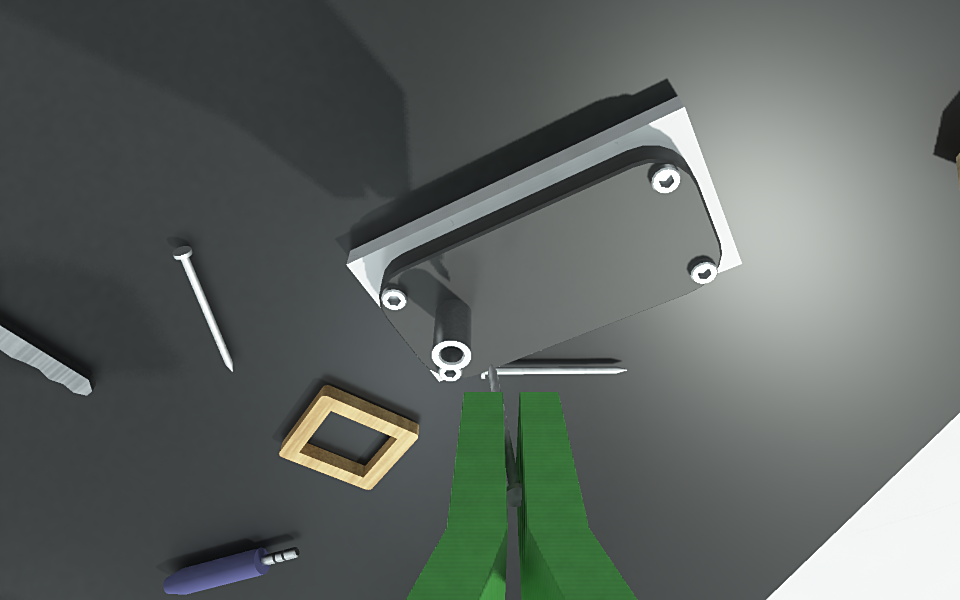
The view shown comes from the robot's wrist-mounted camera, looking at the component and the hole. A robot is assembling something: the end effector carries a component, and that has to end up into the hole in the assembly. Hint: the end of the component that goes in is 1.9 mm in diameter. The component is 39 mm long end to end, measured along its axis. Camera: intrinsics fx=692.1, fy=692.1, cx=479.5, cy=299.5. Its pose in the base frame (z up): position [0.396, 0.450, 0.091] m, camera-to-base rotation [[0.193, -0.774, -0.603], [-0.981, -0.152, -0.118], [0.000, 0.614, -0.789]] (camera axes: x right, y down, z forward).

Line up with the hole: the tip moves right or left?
Left
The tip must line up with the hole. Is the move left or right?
Left
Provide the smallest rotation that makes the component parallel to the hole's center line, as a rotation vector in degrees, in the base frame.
[-3, -10, 0]
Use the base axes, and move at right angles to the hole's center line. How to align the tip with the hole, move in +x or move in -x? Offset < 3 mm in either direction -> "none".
none
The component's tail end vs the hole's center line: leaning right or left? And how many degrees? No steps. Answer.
5° right
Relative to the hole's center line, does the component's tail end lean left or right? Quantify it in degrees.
5° right
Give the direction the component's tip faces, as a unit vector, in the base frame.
[-0.18, 0.06, -0.98]
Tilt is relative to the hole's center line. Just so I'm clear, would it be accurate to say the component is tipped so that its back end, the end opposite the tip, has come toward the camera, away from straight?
Yes
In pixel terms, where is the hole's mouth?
[451, 355]
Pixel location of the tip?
[491, 364]
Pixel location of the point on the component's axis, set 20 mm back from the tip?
[502, 424]
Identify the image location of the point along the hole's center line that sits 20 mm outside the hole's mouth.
[448, 426]
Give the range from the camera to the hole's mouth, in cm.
14.8 cm
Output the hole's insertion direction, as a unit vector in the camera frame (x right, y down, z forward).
[0.00, -0.61, 0.79]
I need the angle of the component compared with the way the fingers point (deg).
11
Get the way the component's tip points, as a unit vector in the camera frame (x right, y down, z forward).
[-0.09, -0.47, 0.88]
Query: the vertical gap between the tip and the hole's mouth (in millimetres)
2.2
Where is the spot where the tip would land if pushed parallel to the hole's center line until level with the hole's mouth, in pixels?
[490, 357]
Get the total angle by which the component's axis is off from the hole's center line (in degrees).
11
